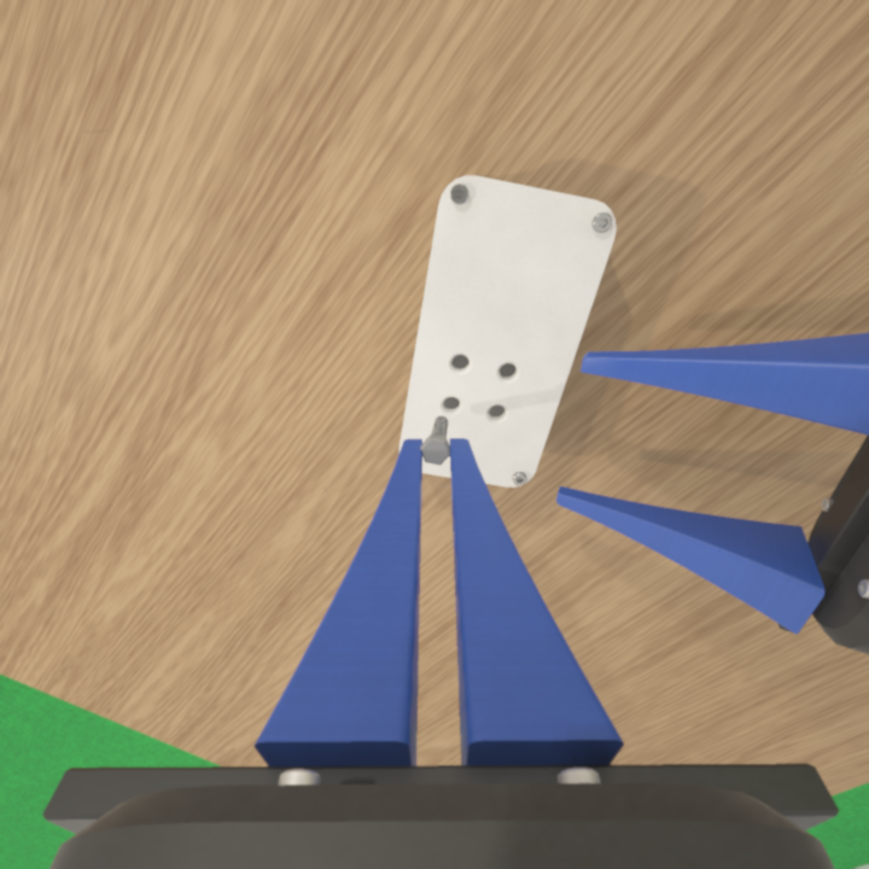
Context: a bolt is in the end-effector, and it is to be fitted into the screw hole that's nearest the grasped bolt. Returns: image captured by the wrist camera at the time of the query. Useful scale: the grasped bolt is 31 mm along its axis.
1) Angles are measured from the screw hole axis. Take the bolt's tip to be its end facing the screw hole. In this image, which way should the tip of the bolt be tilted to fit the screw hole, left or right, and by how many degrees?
Left, 2 degrees
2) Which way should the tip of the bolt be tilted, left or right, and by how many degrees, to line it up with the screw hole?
Left, 2 degrees
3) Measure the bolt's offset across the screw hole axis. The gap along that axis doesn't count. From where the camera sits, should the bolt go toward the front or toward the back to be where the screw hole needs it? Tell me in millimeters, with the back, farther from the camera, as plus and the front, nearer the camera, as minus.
-2.4 mm
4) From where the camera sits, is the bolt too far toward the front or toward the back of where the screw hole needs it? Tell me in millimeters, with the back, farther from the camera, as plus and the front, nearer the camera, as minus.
+2.4 mm
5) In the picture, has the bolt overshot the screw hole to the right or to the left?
It has overshot to the left.
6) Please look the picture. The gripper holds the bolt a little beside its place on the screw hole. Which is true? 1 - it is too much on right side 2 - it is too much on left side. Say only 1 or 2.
2
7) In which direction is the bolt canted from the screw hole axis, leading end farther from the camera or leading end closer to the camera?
Farther
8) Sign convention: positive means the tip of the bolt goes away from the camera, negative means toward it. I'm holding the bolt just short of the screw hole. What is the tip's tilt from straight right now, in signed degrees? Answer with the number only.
11
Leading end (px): (441, 421)
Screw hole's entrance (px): (451, 405)
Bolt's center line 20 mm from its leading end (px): (437, 439)
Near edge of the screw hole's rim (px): (451, 397)
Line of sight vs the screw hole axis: 25°
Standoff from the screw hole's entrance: 8.5 mm
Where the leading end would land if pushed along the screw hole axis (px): (442, 411)
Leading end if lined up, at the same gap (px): (451, 416)
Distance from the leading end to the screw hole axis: 4.2 mm
